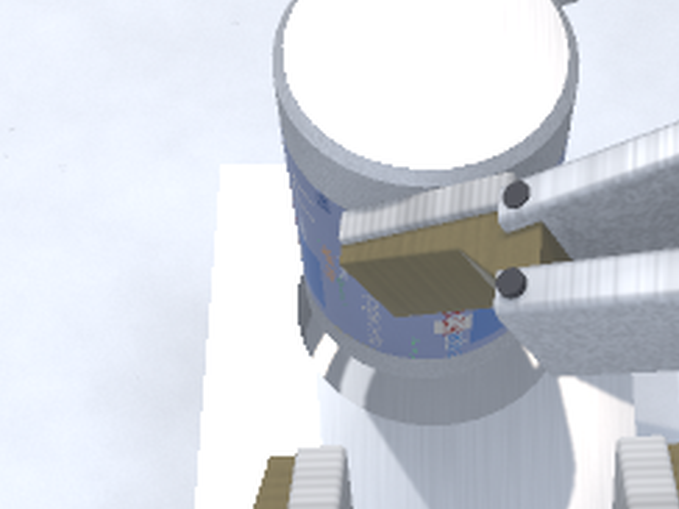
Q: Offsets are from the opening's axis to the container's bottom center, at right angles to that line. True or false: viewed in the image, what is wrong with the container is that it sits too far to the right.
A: False

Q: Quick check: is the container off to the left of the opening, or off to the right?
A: It's off to the left.

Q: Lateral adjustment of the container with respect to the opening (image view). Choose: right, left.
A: Right

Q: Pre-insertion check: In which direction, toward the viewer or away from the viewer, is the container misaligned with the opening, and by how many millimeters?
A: Away from the viewer, 2.8 mm
